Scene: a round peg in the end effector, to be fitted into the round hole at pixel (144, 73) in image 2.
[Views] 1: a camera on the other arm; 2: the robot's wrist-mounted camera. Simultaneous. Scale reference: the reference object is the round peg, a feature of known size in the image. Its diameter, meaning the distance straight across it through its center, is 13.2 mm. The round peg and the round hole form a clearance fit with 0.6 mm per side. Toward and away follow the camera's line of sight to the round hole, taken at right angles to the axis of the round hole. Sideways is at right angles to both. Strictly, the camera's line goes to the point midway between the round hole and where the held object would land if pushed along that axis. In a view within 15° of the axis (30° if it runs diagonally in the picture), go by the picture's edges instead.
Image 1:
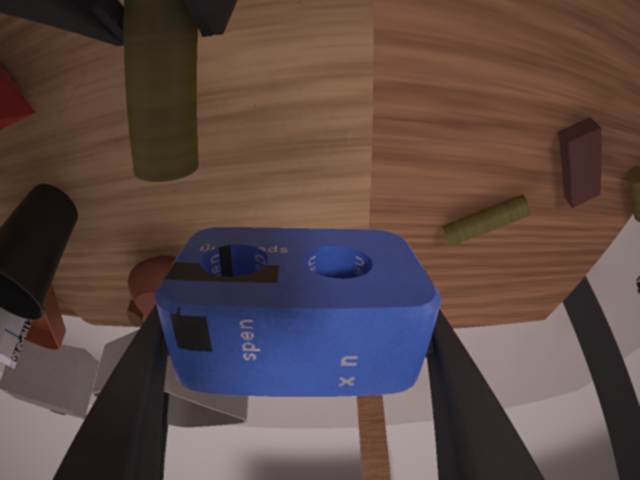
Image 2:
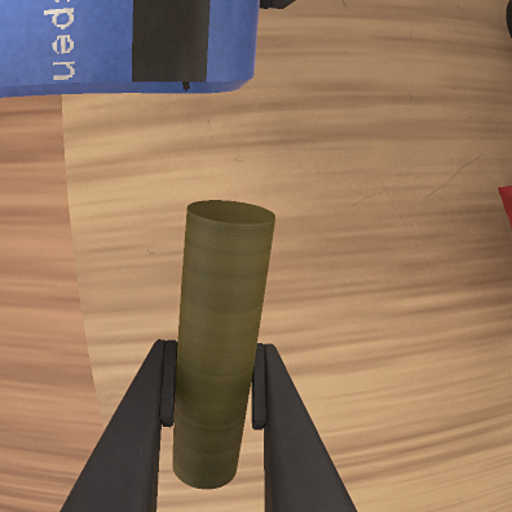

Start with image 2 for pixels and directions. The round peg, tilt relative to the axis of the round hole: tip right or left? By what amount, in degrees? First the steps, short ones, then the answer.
Tip at (231, 210)
50 mm back along its center line: (205, 456)
If it were straight, that would be at (219, 427)
The difference has a component of 15.9 px left
At about 4.85 px/mm, that's 15.9 / 4.85 = 3.3 mm
Its tail end leans asin(3.3 / 50) = 4° that way, so its tip points right
=> 4° right

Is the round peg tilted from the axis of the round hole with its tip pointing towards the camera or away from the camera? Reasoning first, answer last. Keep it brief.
Tip at (231, 210)
50 mm back along its center line: (205, 456)
If it were straight, that would be at (219, 427)
The difference has a component of 31.2 px towards the camera
At about 3.81 px/mm, that's 31.2 / 3.81 = 8.2 mm
Its tail end leans asin(8.2 / 50) = 9° that way, so its tip points away from the camera
=> Away
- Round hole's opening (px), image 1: (234, 259)
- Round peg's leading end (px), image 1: (166, 167)
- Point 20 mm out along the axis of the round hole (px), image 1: (229, 165)
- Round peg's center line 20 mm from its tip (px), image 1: (160, 65)
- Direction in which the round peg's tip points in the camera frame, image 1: [-0.11, 0.82, 0.55]
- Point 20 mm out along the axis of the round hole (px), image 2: (145, 207)
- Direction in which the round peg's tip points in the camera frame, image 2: [0.11, -0.93, -0.35]
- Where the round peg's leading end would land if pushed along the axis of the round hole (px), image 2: (240, 76)
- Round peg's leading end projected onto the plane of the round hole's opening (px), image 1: (176, 258)
